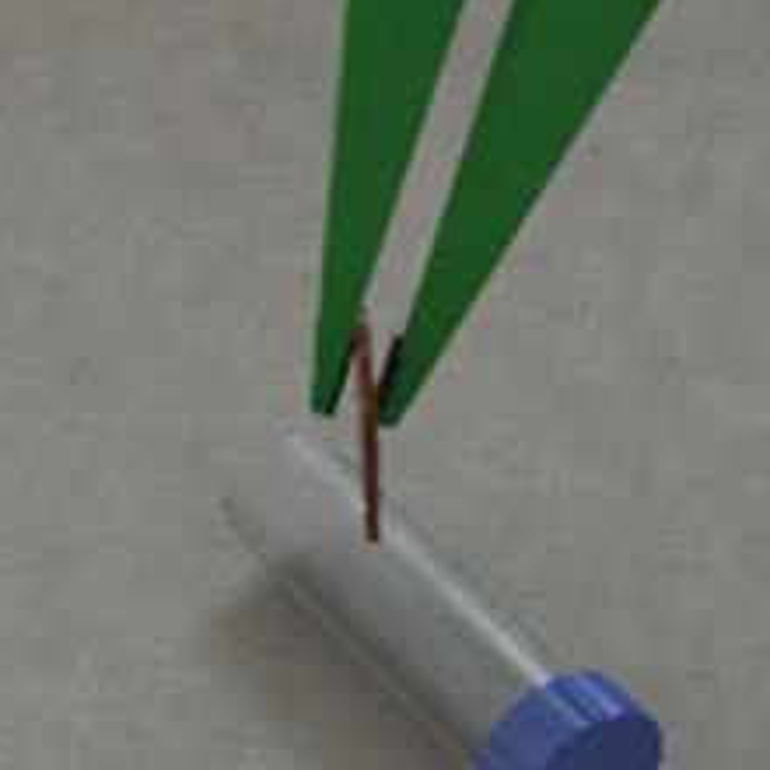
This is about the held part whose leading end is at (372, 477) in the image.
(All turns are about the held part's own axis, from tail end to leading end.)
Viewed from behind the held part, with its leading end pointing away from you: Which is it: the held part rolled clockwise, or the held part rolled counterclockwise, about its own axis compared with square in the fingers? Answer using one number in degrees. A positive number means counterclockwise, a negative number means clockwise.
-16
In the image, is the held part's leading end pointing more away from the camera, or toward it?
Toward
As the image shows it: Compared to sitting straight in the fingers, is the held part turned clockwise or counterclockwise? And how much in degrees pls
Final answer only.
16 deg counterclockwise
